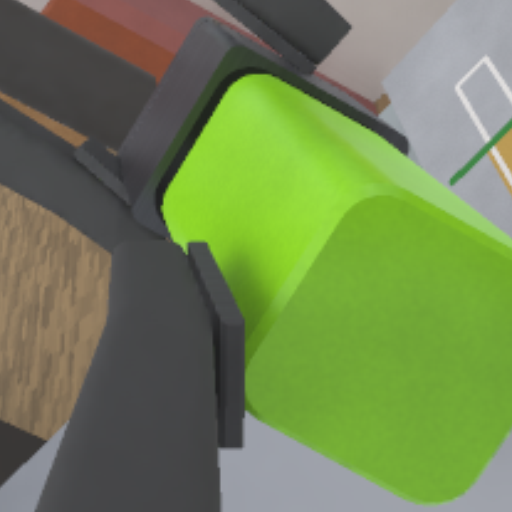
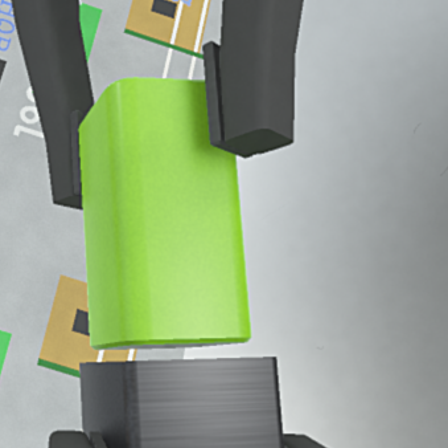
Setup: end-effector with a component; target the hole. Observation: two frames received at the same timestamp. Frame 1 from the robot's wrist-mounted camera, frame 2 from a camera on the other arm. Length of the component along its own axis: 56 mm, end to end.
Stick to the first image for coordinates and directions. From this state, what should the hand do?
It's lined up and straight, so guide it straight in.
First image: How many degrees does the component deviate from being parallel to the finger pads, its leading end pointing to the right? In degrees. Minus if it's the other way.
0
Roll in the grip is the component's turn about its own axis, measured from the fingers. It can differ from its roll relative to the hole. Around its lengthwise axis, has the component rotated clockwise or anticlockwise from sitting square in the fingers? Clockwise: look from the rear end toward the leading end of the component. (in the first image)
clockwise
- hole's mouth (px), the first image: (269, 179)
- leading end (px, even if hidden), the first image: (276, 183)
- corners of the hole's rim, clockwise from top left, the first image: (237, 53), (401, 145), (301, 302), (140, 212)
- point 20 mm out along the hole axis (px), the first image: (302, 223)
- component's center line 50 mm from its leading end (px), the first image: (389, 328)
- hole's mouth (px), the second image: (168, 359)
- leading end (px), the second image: (165, 346)
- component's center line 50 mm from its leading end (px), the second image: (150, 130)
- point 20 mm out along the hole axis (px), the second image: (162, 270)
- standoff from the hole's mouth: 2.9 mm
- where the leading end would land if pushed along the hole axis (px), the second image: (166, 359)
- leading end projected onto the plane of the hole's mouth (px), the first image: (271, 178)
